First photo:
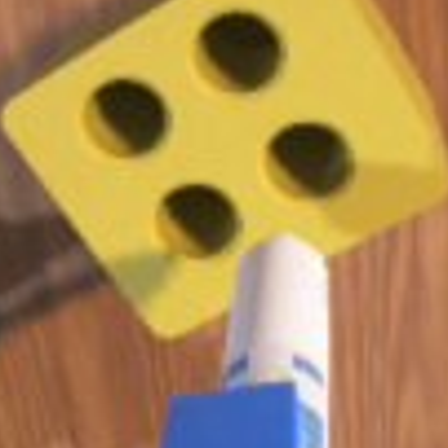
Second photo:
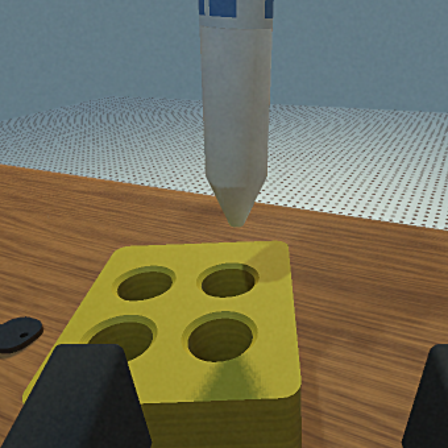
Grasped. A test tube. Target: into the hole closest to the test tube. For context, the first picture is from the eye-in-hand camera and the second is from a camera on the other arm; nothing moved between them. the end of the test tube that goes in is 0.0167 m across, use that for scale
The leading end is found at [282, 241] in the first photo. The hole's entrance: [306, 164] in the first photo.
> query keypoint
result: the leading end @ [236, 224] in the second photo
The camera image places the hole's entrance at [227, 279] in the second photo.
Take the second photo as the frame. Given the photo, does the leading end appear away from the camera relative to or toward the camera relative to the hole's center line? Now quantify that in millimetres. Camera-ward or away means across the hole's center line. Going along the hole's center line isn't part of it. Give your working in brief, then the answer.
The second photo: leading end at [236, 224], hole at [227, 279]
The first photo: leading end at [282, 241], hole at [306, 164]
Let g be the gap along the axis, d the offset away from the second photo's camera, and s the offset to the right in the second photo
s ≈ 4.2 mm
In the second photo it looks 15.5 mm out along the axis: 0.84 g + 0.54 d - 0.01 s = 15.5
In the first photo it looks 15.5 mm out along the axis: 0.31 g - 0.62 d + 0.72 s = 15.5
Solving: g = 23.8 mm, d = -8.2 mm
Answer: Toward, 8.2 mm

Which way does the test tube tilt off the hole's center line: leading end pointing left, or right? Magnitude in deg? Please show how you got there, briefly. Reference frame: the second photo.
Leading end at [236, 224]
50 mm back along its center line: [236, 32]
If it were straight, that would be at [220, 32]
The difference has a component of 15.1 px right
At about 4.3 px/mm, that's 15.1 / 4.3 = 3.5 mm
Its back end leans asin(3.5 / 50) = 4° that way, so its leading end points left
Answer: Left, 4°
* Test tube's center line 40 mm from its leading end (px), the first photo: [276, 349]
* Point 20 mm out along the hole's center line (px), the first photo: [304, 195]
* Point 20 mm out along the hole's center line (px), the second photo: [222, 224]
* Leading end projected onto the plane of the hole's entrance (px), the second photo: [242, 291]
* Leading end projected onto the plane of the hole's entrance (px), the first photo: [287, 200]

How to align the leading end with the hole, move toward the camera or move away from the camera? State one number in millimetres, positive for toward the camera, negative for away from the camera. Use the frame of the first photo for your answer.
+8.6

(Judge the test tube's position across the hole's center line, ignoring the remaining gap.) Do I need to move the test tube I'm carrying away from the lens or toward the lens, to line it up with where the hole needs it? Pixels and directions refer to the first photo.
I need to move it toward the lens.
